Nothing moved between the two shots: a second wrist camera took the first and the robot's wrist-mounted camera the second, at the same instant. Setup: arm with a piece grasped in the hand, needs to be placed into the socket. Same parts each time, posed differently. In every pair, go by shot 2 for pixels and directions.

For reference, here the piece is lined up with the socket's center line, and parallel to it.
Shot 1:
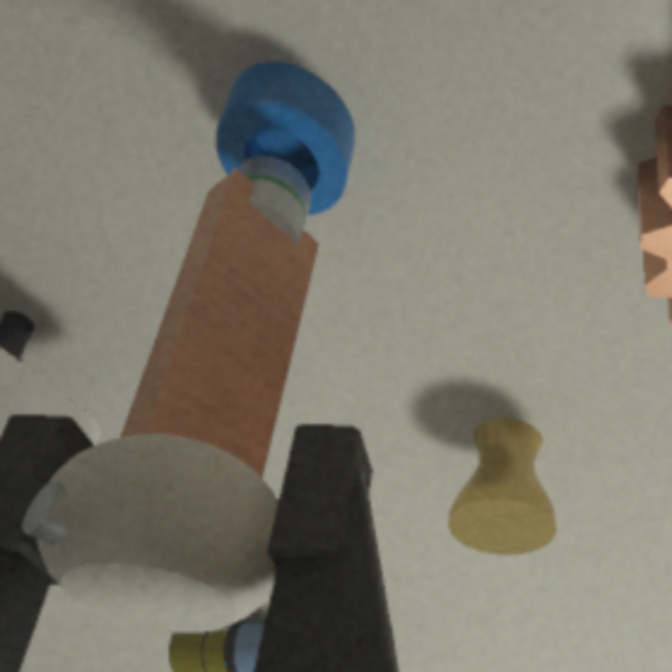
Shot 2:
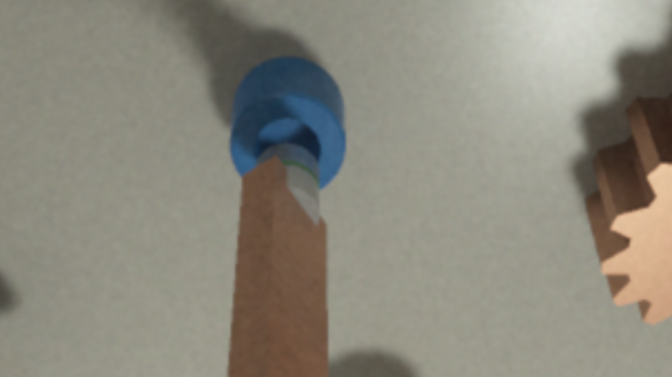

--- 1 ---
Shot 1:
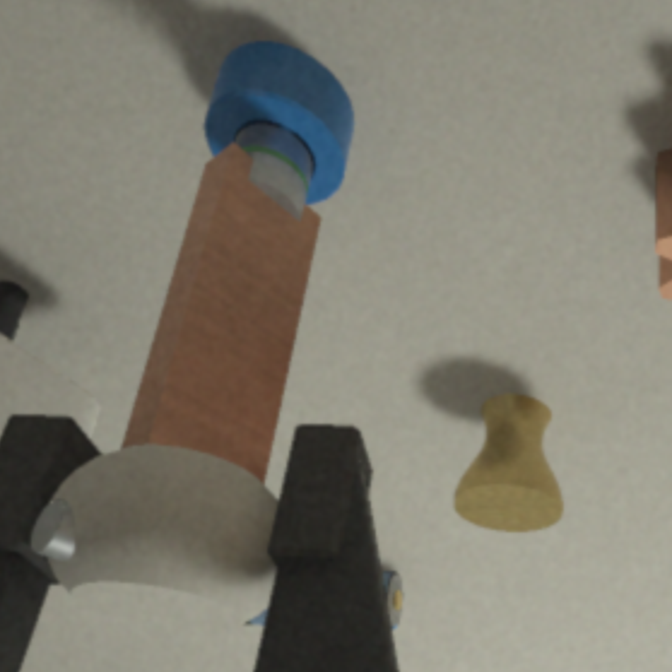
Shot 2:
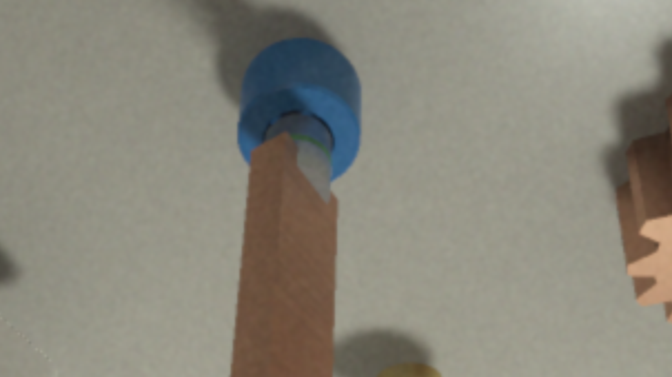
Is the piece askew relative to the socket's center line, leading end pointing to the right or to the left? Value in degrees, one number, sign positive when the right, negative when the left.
0
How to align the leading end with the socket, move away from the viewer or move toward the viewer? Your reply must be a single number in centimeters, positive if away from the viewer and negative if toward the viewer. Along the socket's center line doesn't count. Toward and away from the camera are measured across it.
0.00
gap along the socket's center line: 0.02 cm

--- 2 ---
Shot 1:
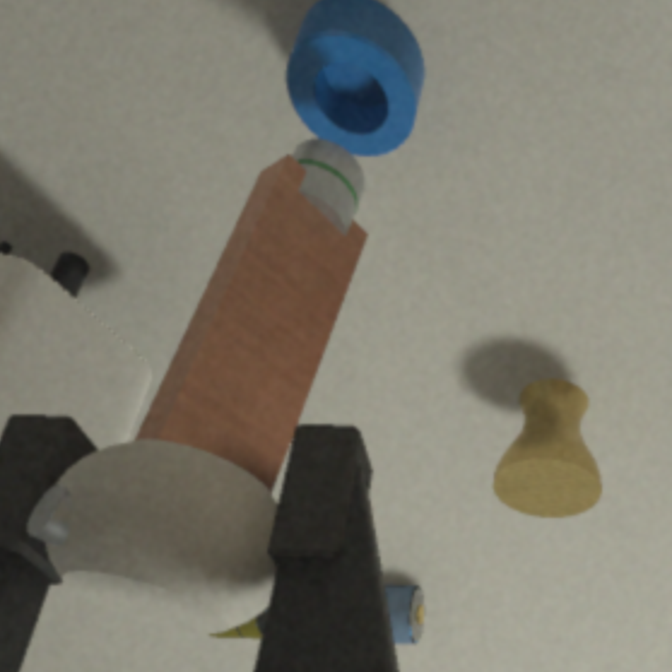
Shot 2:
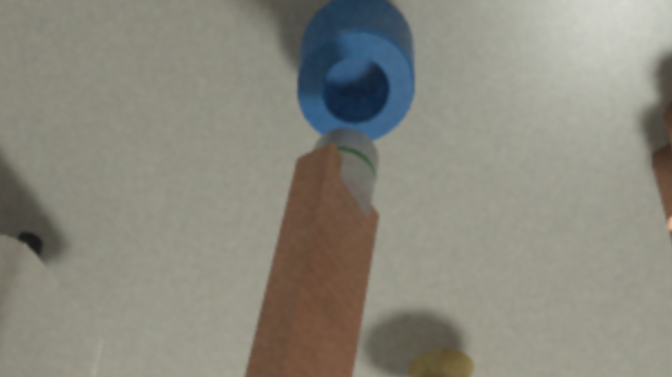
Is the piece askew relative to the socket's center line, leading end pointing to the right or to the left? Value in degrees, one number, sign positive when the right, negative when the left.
7
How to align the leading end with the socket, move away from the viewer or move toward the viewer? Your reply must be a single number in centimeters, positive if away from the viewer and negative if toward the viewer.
-0.17
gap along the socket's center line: 1.10 cm

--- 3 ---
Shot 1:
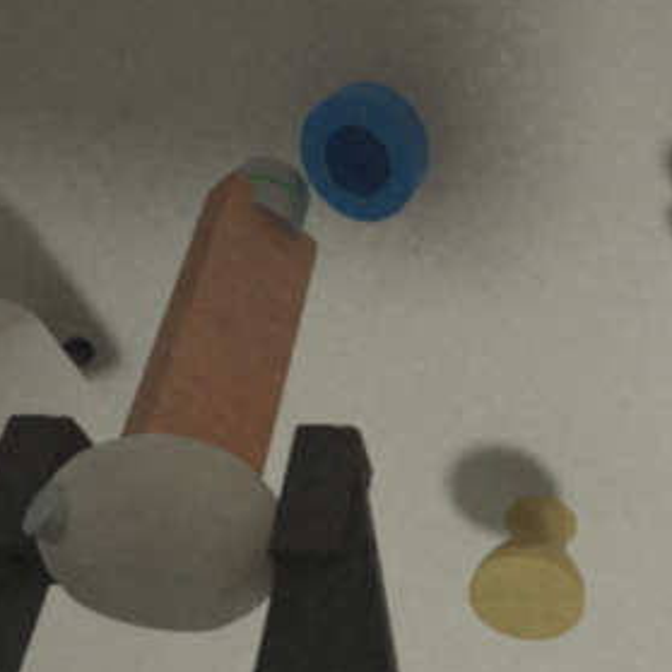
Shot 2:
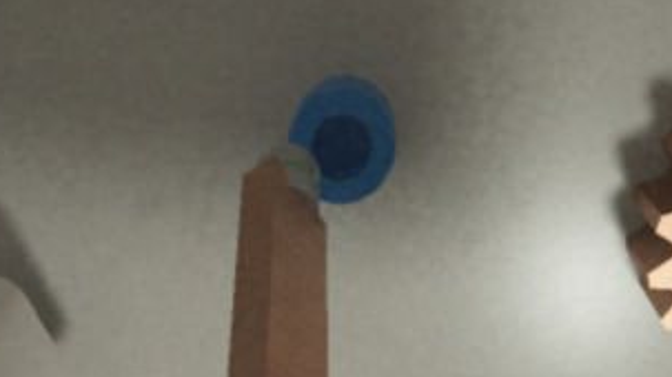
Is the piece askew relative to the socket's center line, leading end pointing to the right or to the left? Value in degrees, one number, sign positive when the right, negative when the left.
-9
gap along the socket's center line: 1.24 cm

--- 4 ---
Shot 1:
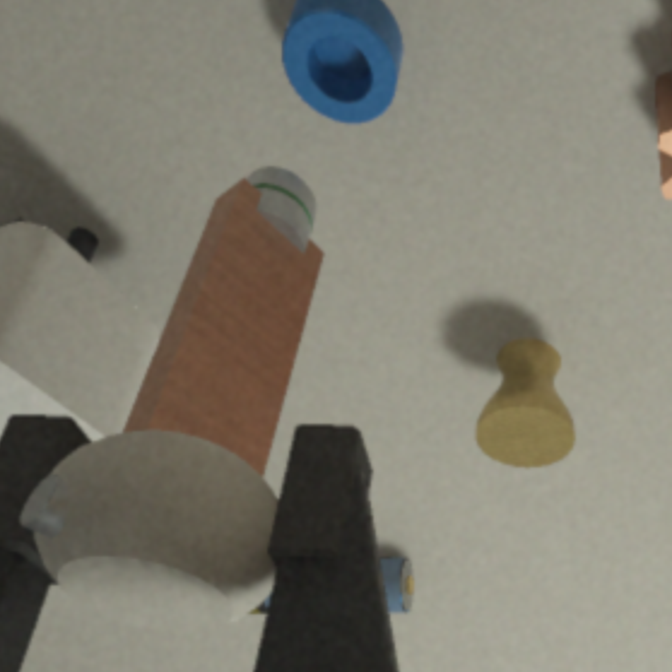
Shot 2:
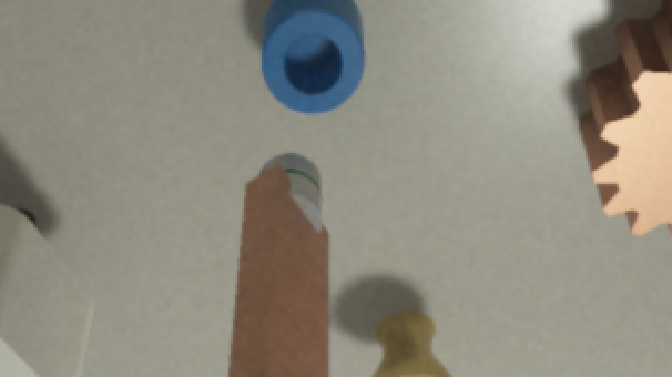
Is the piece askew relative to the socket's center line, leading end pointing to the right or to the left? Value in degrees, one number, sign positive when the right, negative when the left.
0
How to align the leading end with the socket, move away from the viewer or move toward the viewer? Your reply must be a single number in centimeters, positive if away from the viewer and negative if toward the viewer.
0.00
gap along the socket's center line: 2.75 cm

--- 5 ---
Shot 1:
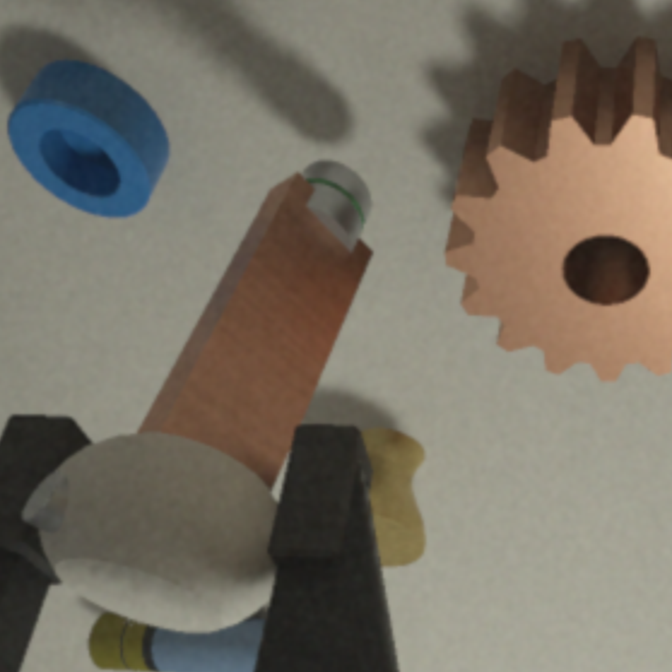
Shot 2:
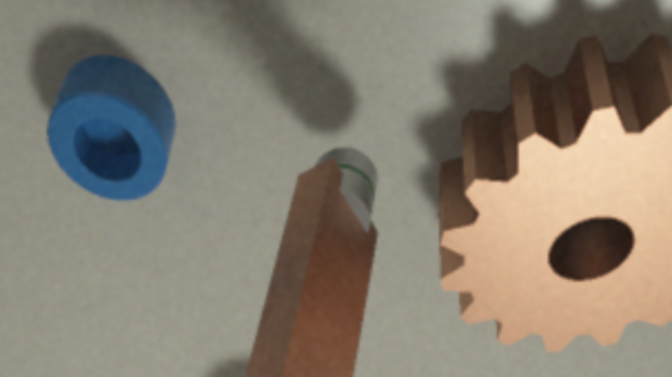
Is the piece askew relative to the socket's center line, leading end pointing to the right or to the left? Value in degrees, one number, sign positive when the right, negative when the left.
5
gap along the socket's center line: 0.06 cm
